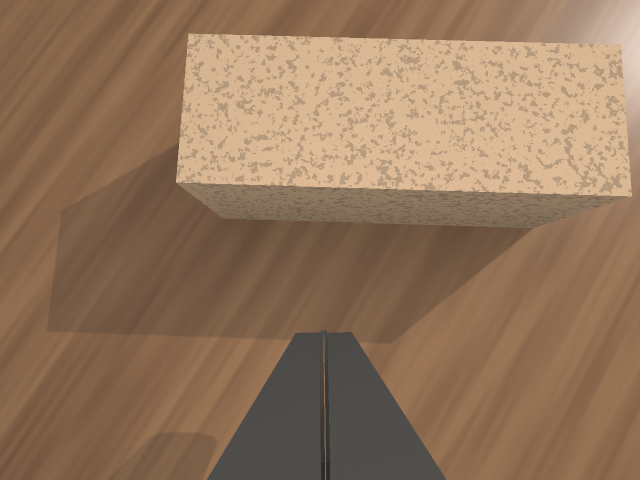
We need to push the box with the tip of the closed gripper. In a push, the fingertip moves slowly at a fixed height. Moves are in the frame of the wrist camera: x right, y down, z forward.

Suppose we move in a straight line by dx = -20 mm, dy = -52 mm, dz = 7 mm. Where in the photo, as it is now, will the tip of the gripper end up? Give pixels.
(245, 134)

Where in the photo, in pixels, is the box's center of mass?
(388, 146)

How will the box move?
It slides, and turns clockwise by about 20° (seen from above).
